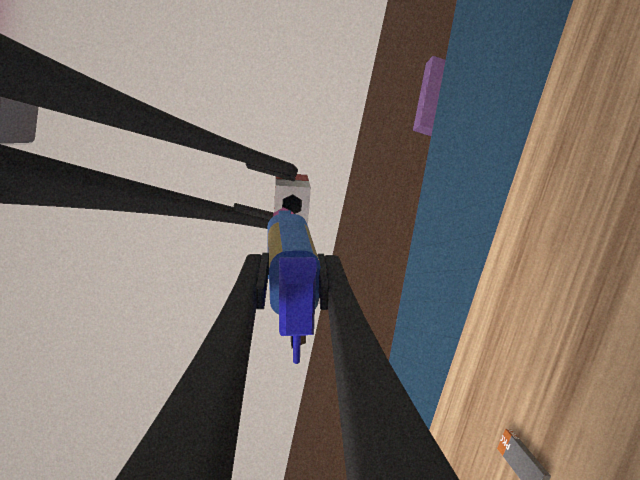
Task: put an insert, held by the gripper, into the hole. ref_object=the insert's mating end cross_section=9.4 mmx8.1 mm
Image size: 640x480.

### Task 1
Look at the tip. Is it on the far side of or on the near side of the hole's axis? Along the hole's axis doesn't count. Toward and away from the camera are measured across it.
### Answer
far side
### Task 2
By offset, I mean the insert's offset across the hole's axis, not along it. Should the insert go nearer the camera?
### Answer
Yes
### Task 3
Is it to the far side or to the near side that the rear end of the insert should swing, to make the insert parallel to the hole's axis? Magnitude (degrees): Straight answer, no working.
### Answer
1° to the far side
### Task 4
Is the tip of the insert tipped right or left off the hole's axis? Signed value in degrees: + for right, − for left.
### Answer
-2
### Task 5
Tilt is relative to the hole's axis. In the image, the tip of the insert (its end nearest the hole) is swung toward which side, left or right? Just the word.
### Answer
left
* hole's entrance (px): (292, 205)
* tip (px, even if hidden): (283, 218)
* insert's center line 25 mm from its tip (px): (286, 238)
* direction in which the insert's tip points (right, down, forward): [-0.13, -0.34, 0.93]
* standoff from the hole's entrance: 10.9 mm
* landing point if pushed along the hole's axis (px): (283, 210)
